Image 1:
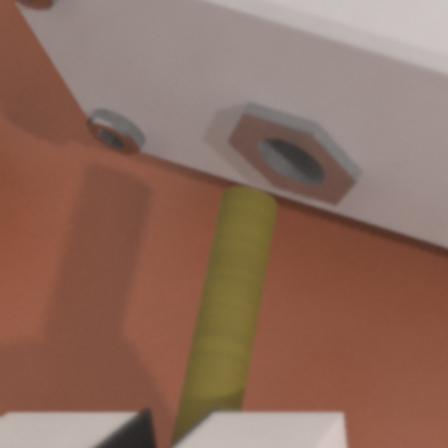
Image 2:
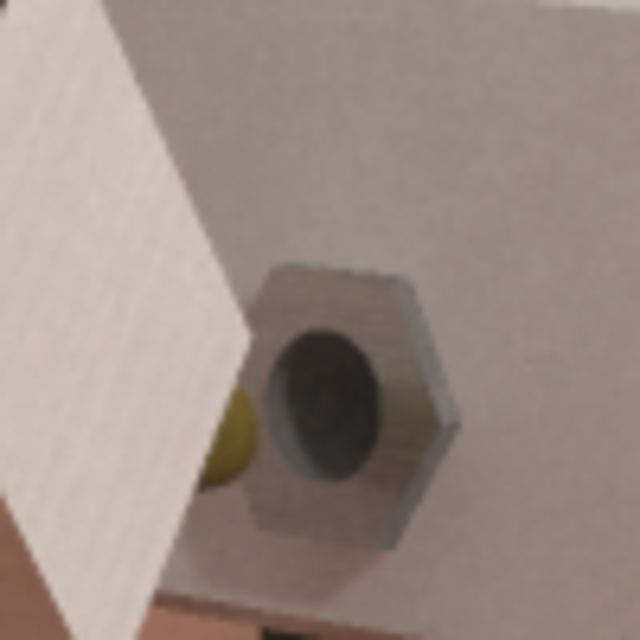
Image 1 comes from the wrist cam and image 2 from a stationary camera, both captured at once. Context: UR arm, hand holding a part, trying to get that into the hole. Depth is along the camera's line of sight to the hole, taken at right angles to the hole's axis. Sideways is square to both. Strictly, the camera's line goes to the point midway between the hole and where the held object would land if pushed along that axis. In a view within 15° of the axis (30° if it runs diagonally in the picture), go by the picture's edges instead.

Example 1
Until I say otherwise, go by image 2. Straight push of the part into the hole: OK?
No. Swing the part's back end 3° toward the top of the picture and 17° to the far side, pivoting on its tip. Shift the part 0.7 mm toward the top of the picture and 2.8 mm to the near side. Then guide it straight in.
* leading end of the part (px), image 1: (249, 202)
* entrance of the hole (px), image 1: (291, 161)
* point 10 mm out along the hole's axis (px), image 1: (252, 231)
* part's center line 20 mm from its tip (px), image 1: (219, 361)
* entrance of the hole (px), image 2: (323, 406)
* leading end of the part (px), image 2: (205, 430)
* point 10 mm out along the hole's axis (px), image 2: (191, 416)
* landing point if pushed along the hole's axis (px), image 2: (283, 423)
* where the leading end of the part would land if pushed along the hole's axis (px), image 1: (272, 161)
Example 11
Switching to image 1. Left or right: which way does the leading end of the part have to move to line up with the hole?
right
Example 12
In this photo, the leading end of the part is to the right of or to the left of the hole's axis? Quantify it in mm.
left, 1.8 mm
